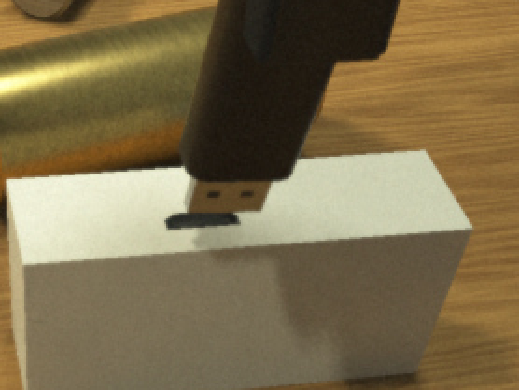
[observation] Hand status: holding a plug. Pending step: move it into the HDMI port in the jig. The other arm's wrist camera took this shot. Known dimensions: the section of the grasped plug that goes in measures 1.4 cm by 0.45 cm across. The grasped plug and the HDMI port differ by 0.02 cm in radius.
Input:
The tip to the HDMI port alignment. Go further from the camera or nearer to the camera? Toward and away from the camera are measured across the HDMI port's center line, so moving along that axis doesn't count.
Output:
further
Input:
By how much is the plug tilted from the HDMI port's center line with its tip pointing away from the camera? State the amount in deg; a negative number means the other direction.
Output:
6
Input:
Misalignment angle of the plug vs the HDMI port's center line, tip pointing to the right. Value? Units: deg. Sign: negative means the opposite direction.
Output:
-8
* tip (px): (220, 204)
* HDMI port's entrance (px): (201, 219)
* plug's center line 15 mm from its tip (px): (244, 132)
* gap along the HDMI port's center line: 9.6 mm
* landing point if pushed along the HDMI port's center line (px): (213, 249)
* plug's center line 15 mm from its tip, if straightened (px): (233, 125)
